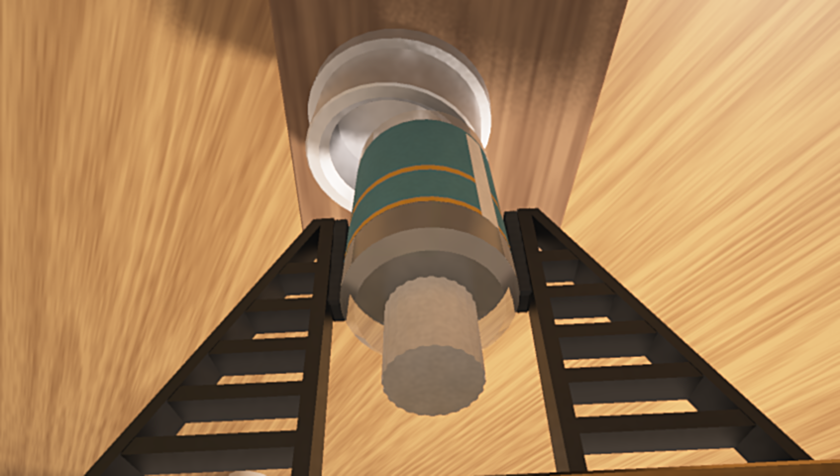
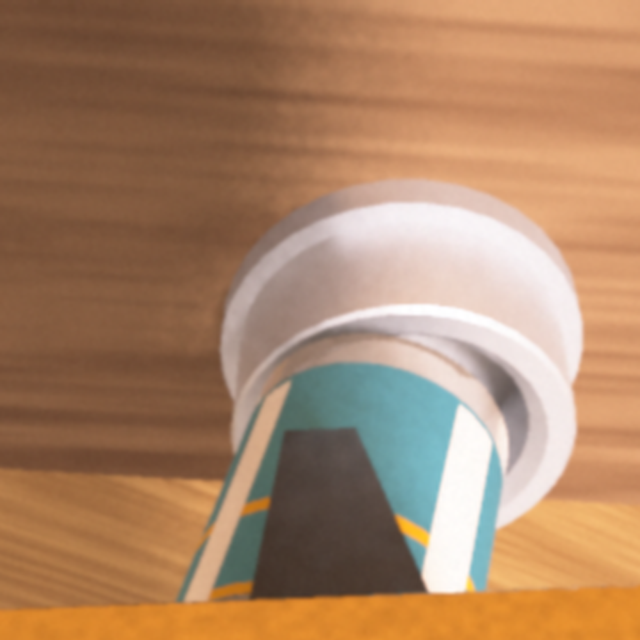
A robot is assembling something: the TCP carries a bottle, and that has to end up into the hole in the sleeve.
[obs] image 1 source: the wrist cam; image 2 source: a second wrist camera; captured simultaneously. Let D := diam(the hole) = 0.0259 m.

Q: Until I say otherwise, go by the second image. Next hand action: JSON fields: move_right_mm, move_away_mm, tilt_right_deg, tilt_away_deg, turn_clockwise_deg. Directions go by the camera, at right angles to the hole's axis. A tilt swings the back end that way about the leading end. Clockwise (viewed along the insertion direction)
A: {"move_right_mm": 1.8, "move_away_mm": 6.4, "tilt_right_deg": 11, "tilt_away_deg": 6, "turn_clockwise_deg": 0}
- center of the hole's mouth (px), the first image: [393, 161]
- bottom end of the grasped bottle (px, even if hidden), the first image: [423, 165]
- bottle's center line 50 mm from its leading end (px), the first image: [432, 361]
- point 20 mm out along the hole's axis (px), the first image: [381, 233]
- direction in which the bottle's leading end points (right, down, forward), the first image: [-0.02, -0.57, 0.82]
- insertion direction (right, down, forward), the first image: [0.07, -0.71, 0.70]
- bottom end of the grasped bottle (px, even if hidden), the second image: [382, 429]
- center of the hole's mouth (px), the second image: [402, 446]
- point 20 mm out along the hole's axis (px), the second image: [406, 604]
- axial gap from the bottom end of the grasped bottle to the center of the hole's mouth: 3.9 mm
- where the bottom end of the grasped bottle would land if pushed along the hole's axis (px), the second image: [382, 401]
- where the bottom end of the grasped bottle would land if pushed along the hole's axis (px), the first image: [424, 153]
